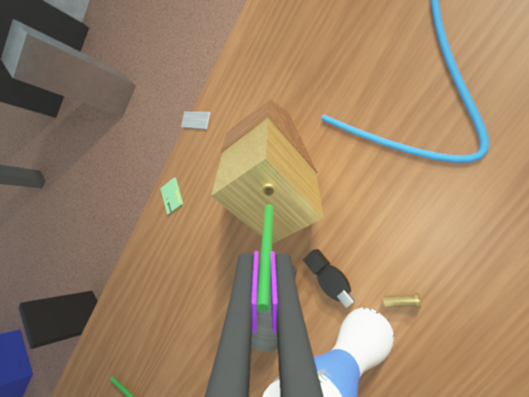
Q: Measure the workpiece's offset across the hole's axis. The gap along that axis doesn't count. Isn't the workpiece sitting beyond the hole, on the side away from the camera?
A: Yes

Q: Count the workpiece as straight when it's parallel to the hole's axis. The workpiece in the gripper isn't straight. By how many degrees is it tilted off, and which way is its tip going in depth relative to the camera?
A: 10°, tip away from the camera

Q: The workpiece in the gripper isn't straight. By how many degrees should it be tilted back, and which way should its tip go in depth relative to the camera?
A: 10°, tip toward the camera
